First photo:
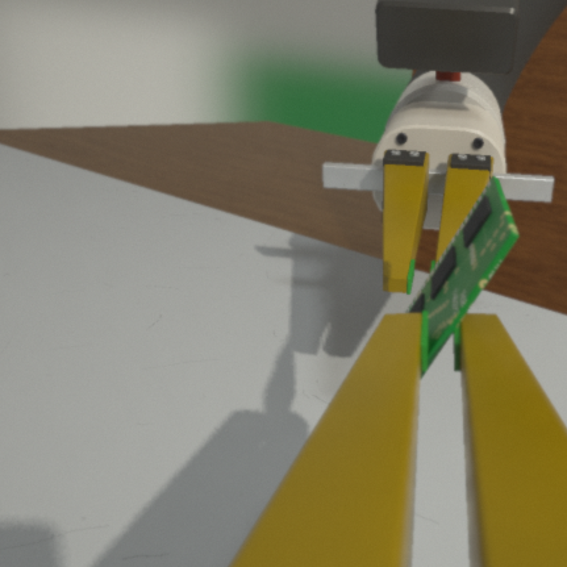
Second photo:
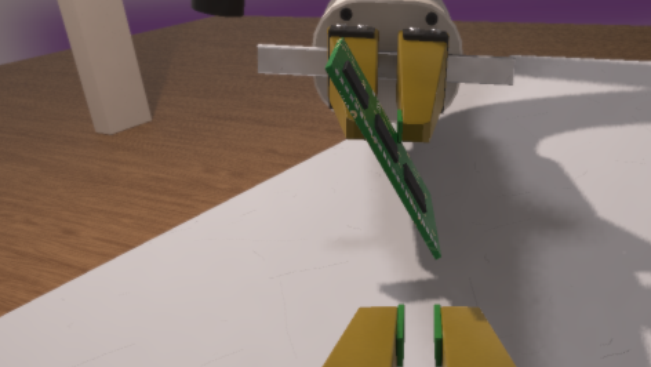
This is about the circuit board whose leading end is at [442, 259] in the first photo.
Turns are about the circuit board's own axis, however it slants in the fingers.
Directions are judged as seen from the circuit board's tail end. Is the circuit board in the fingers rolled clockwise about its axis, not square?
Yes
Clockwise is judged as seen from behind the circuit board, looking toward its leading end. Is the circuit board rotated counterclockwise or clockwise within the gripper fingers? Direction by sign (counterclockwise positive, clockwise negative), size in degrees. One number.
-31
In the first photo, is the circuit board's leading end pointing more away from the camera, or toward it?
Away
